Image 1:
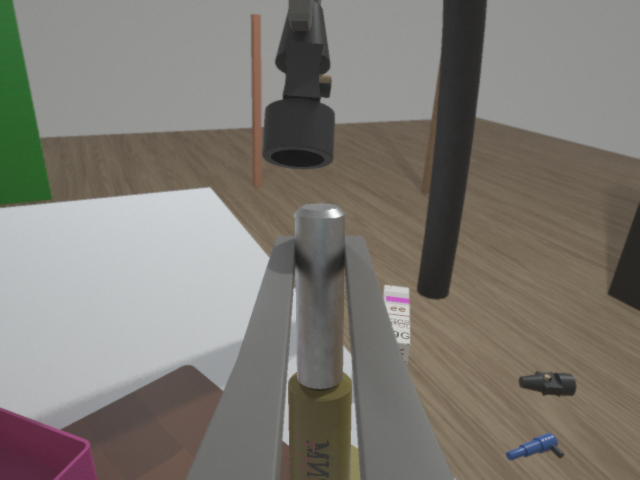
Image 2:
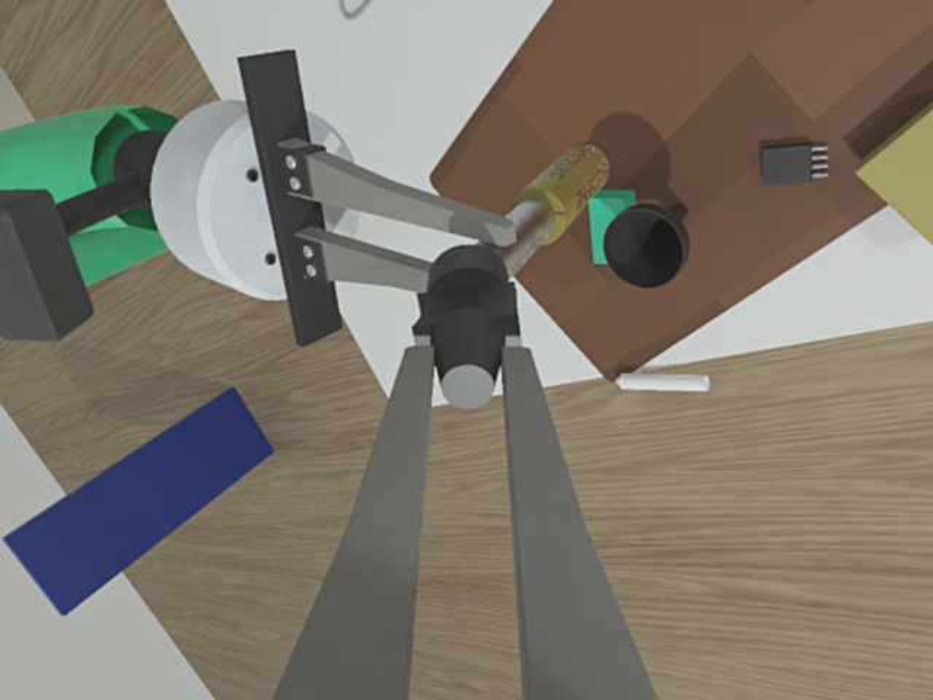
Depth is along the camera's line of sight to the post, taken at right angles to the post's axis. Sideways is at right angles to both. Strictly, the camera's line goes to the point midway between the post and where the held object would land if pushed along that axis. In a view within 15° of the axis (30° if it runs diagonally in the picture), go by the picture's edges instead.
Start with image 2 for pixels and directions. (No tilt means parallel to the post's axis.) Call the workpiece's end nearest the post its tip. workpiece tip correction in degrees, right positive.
18
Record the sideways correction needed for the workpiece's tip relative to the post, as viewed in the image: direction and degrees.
Right, 18°
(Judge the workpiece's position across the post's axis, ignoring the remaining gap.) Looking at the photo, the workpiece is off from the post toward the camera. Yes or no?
Yes
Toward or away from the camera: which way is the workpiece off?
Toward the camera
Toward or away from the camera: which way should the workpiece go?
Away from the camera
